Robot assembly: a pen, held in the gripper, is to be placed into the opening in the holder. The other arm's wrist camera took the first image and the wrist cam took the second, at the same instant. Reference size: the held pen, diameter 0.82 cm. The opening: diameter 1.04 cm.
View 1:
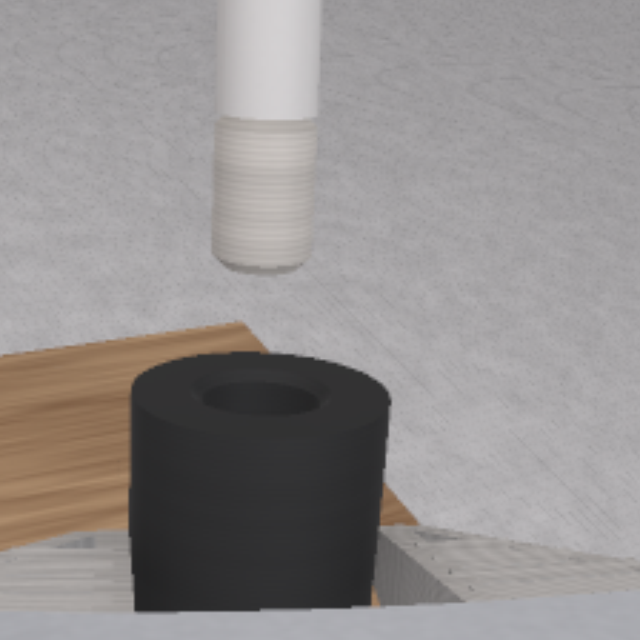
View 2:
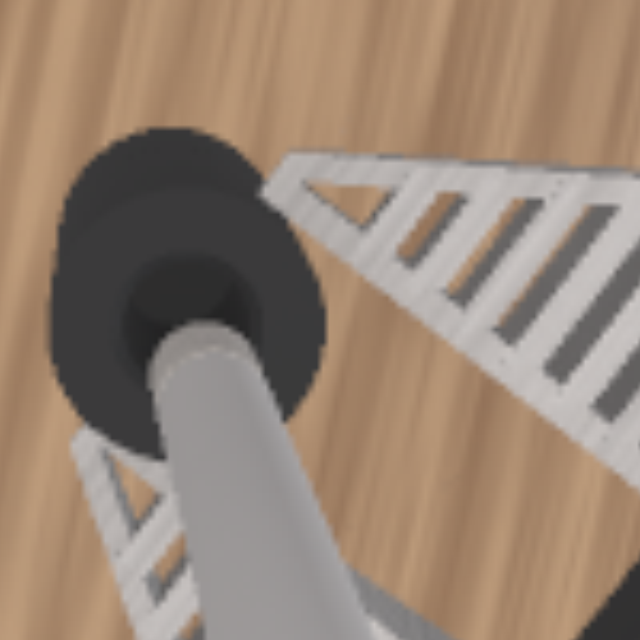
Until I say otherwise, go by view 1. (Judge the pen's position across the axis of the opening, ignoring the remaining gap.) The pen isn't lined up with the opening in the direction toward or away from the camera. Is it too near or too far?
Too near
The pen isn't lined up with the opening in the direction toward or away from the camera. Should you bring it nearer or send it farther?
Farther
